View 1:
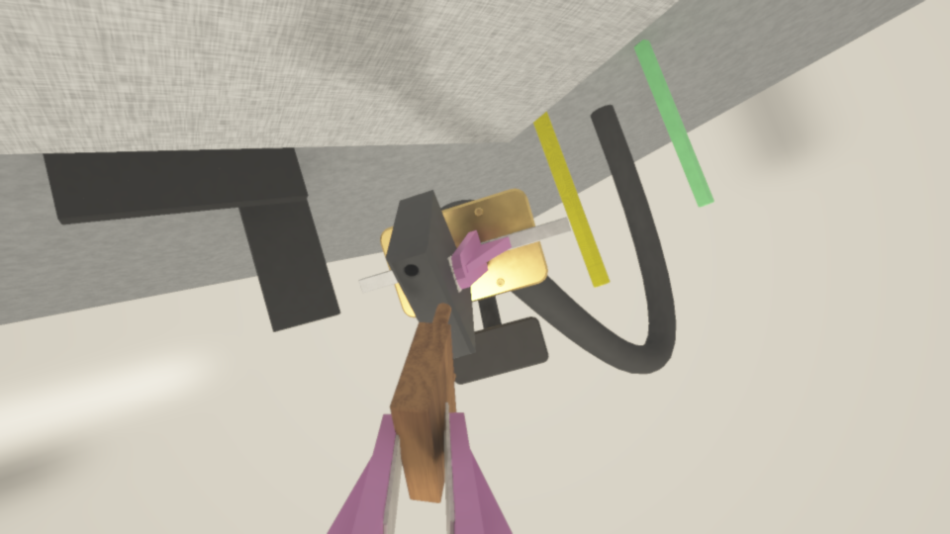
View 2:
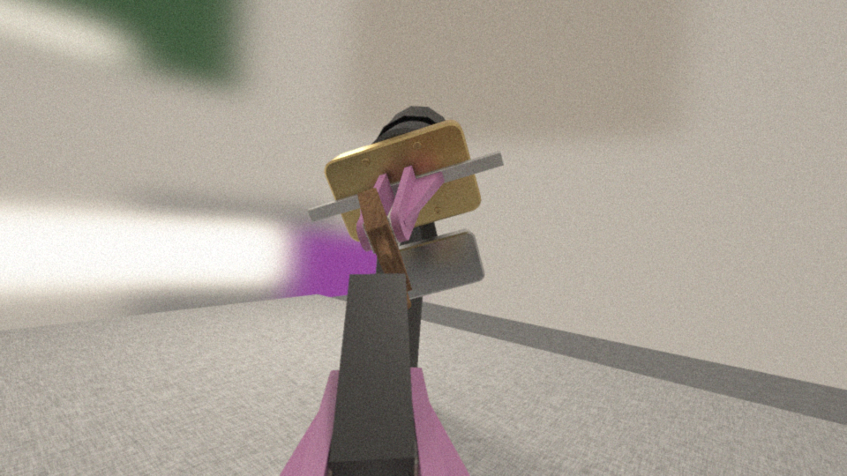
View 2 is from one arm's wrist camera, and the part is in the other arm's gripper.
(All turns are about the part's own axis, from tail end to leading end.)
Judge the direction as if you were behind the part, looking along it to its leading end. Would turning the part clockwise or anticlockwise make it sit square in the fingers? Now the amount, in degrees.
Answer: 5 degrees clockwise

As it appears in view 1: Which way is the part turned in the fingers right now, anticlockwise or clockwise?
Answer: anticlockwise

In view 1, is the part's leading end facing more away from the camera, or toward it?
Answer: away

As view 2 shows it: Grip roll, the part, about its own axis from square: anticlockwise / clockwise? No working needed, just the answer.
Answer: clockwise
